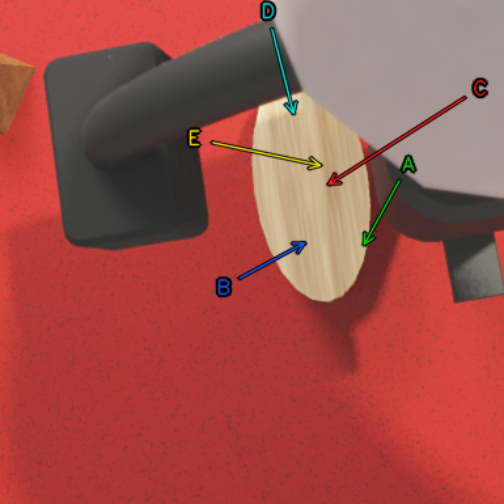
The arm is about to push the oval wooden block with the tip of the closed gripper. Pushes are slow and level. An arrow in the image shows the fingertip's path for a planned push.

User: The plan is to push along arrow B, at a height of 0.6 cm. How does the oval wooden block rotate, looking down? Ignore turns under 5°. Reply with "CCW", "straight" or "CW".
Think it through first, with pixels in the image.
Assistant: The push goes from (239, 278) to (304, 243).
In the image, it goes mostly right.
The center of mass is at (312, 189). Projected to the push's height, it's at (313, 193).
The push's line passes below the center of mass.
Pushing right, below the center of mass, turns it counterclockwise.
Answer: CCW
